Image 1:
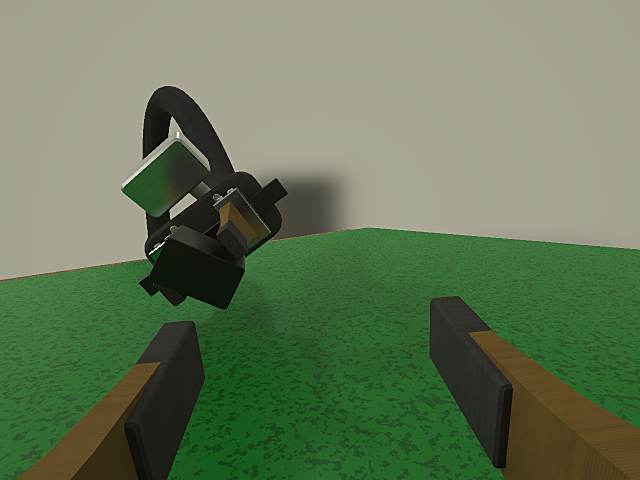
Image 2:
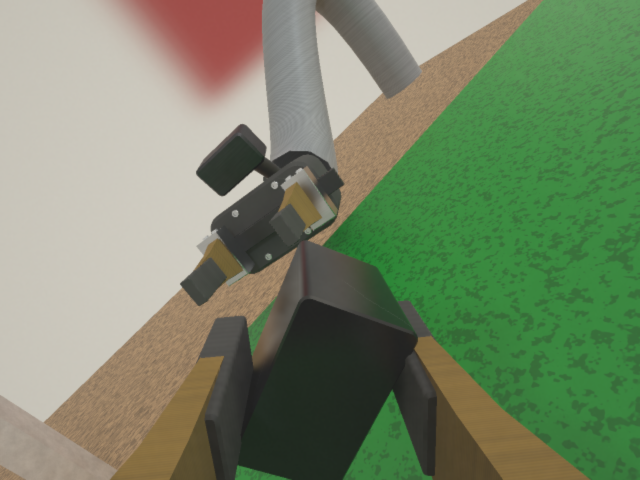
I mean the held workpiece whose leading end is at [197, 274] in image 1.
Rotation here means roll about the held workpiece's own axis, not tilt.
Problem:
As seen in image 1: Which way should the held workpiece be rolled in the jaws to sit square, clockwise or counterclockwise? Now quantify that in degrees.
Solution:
27 degrees clockwise
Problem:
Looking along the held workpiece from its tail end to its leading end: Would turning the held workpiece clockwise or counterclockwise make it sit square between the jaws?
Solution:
counterclockwise
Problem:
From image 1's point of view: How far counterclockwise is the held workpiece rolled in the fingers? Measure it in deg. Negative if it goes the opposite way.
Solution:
27
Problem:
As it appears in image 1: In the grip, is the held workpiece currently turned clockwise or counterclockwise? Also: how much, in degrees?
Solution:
27 degrees counterclockwise
